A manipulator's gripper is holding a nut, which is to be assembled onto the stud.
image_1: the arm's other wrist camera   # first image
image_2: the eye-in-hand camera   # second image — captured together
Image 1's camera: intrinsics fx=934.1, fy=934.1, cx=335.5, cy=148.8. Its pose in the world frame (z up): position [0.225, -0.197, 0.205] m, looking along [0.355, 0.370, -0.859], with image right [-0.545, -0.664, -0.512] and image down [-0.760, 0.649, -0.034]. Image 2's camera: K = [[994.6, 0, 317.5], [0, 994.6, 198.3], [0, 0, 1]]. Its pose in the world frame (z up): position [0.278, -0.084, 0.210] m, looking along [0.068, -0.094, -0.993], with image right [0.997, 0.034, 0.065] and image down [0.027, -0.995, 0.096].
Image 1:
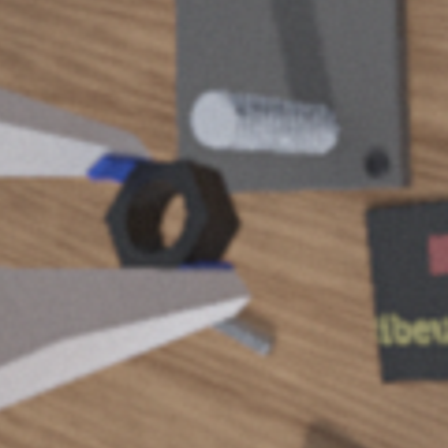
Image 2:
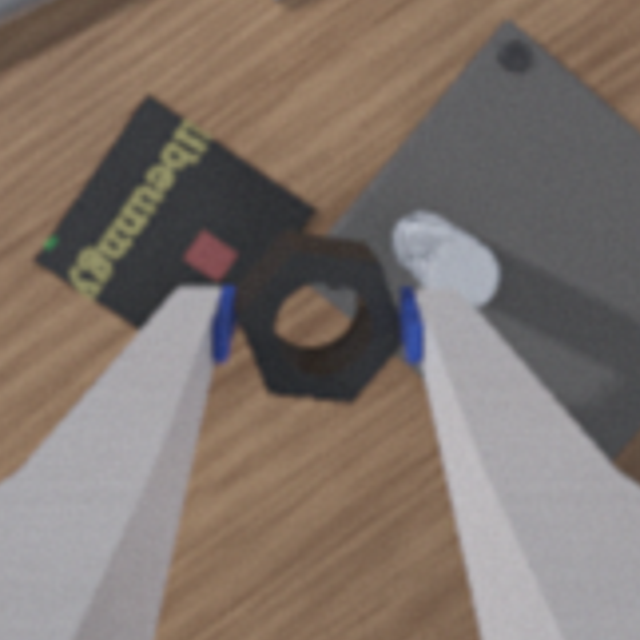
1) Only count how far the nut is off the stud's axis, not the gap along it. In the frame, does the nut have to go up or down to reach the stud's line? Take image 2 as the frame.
It has to go down in the frame.
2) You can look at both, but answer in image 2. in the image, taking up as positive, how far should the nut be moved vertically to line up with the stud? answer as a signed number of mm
-1.3 mm
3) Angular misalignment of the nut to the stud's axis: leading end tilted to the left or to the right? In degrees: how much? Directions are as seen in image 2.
left, 5°
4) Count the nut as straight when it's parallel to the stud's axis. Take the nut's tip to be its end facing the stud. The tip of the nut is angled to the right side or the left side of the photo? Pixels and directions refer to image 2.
It is angled to the left side.
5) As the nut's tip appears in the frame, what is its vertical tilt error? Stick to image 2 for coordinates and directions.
Tip tilted up
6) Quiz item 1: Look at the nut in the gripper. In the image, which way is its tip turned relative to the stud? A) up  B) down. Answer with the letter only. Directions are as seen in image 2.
A
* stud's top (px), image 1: (212, 118)
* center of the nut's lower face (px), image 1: (191, 224)
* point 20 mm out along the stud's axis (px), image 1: (147, 112)
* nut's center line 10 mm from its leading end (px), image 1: (154, 217)
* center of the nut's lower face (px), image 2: (311, 302)
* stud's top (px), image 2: (464, 275)
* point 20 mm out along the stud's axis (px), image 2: (493, 299)
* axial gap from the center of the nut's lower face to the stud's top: 27.0 mm
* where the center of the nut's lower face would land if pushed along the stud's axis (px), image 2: (301, 269)
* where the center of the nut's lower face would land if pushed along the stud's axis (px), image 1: (277, 219)
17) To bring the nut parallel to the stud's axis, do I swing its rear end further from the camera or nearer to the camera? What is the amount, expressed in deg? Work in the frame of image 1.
further, 2°
